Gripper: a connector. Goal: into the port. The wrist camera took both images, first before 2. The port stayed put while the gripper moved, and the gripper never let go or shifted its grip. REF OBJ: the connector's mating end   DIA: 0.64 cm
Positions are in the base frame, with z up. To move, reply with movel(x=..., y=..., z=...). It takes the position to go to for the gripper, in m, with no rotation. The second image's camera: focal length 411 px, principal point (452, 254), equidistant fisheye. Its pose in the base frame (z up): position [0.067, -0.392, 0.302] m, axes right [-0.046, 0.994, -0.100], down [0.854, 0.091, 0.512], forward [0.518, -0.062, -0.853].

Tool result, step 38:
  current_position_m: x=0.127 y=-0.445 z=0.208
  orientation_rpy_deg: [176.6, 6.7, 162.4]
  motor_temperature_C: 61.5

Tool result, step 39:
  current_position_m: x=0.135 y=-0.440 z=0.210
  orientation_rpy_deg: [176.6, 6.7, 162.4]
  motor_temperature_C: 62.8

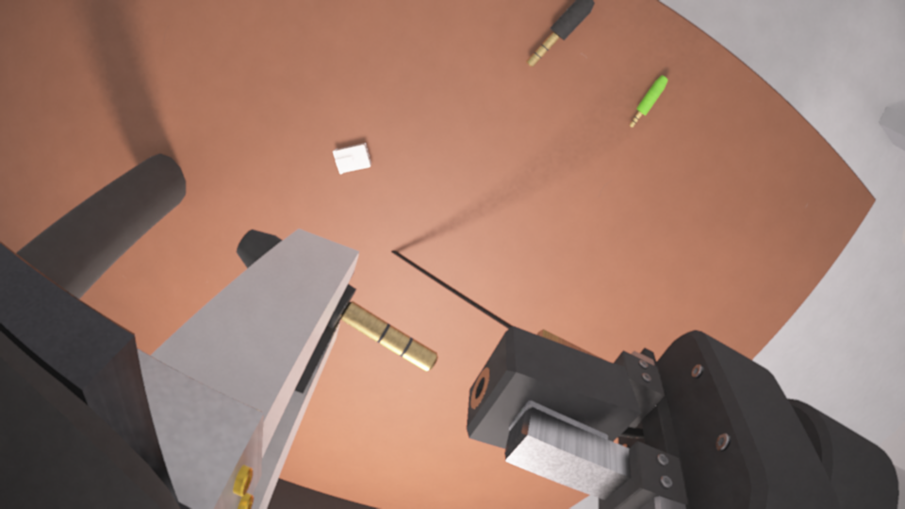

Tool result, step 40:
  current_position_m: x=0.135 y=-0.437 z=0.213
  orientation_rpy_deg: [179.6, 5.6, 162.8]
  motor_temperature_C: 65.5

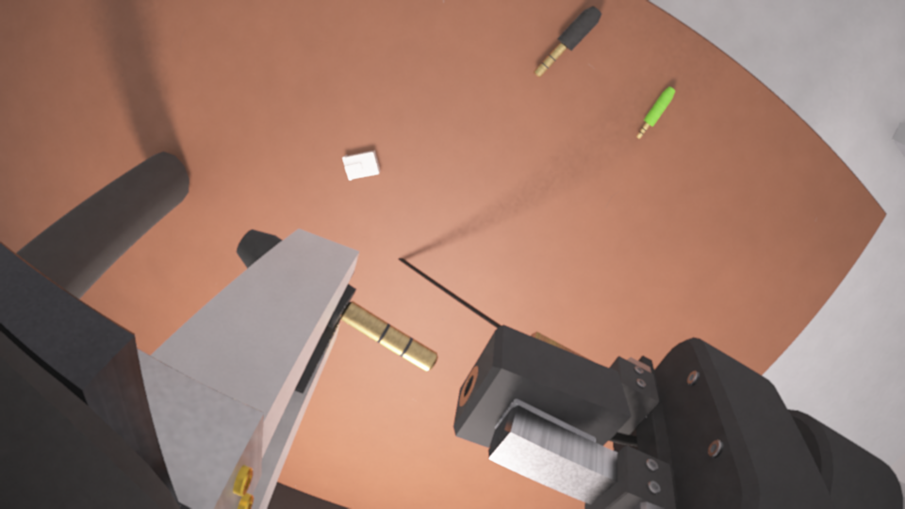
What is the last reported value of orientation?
[179.6, 5.6, 162.8]
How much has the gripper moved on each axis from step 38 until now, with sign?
x=0.008 y=0.008 z=0.005
